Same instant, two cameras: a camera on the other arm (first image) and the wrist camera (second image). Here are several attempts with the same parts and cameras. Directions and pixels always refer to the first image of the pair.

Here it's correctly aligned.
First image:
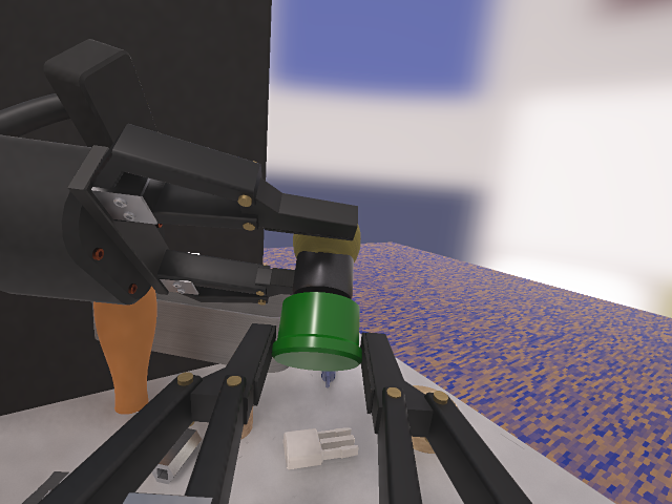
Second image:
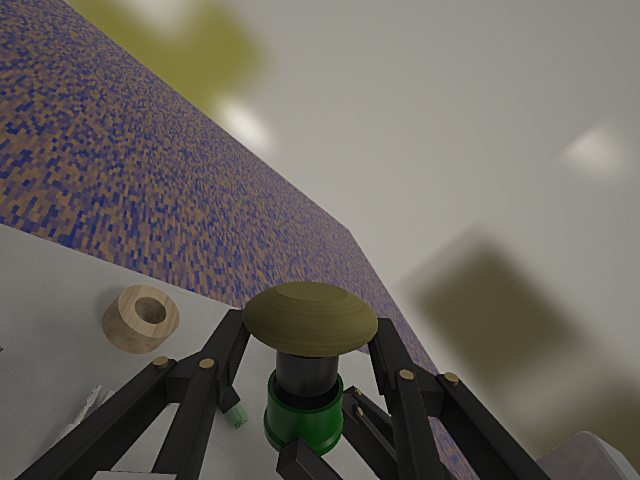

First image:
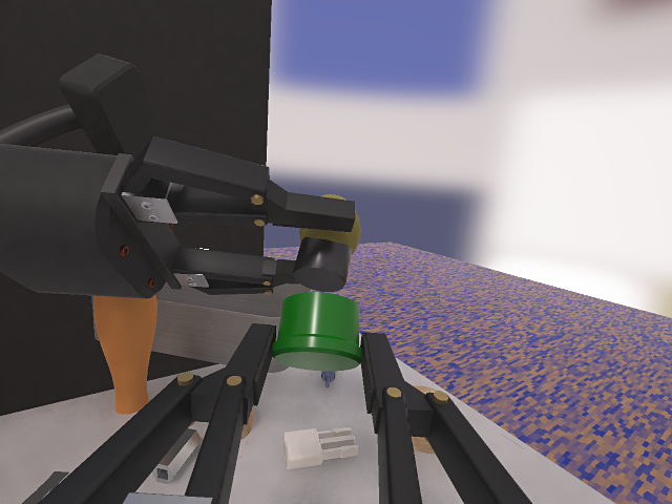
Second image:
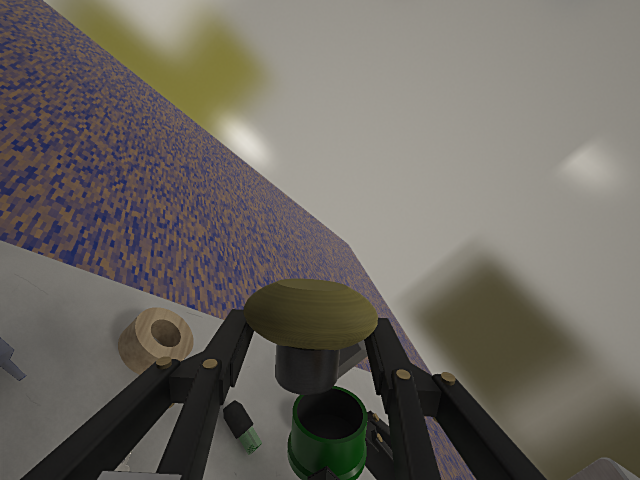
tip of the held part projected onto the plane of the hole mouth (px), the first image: (315, 316)
